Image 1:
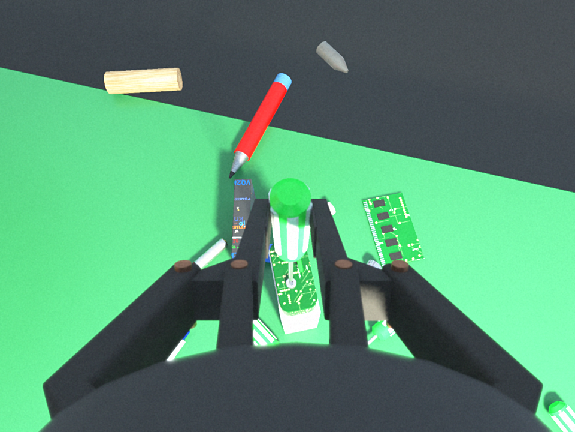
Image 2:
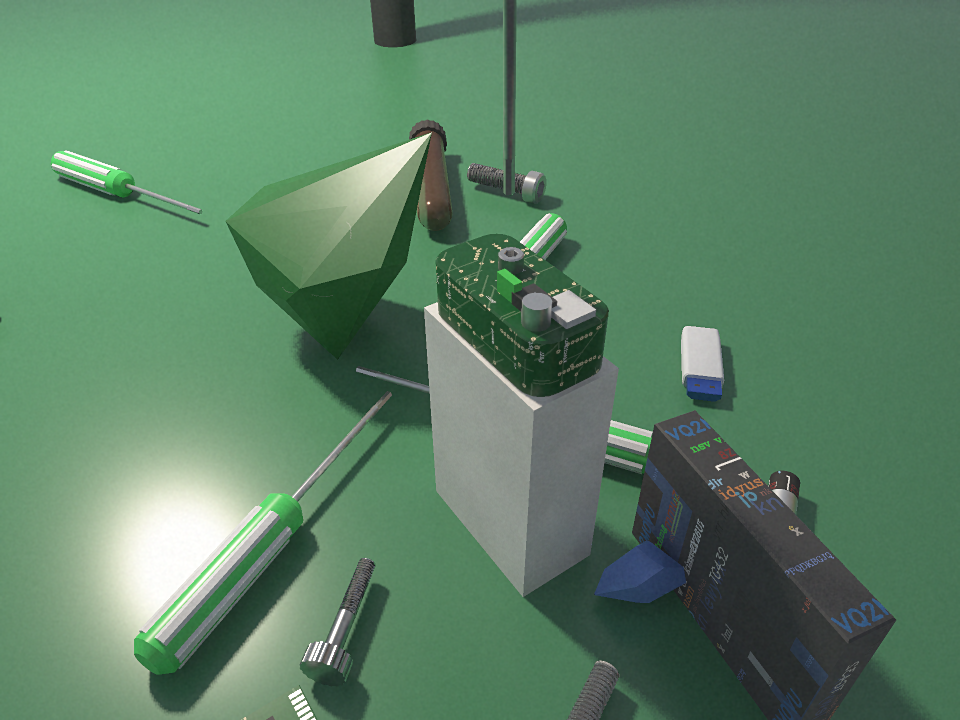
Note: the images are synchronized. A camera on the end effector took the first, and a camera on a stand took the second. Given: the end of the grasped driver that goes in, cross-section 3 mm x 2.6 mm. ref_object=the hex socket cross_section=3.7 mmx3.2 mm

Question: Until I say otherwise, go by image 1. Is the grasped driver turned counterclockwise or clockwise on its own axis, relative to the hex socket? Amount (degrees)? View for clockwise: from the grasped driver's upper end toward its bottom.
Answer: Can't tell exactly from this view: somewhere between 18° clockwise and 15° counterclockwise. A closer look or another angle would help.
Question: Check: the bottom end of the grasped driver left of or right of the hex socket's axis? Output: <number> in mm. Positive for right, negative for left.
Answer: 0
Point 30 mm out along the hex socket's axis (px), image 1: [290, 271]
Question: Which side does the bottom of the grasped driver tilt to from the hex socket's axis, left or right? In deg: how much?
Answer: 1° left
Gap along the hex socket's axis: 17 mm
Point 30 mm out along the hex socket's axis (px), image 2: [514, 148]
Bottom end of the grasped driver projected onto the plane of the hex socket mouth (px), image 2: [507, 250]
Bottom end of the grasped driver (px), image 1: [290, 279]
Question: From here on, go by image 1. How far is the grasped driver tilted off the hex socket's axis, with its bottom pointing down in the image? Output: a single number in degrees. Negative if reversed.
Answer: 0
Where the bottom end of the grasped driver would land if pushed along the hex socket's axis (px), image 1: [291, 285]
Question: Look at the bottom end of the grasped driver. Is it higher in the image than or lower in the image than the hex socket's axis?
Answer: Lower
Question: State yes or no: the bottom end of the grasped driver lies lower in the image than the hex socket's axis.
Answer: Yes
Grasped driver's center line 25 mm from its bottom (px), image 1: [290, 269]
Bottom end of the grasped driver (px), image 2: [509, 193]
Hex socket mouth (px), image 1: [291, 282]
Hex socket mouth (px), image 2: [511, 253]
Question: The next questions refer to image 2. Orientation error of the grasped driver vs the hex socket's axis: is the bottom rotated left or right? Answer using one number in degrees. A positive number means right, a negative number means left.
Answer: 1
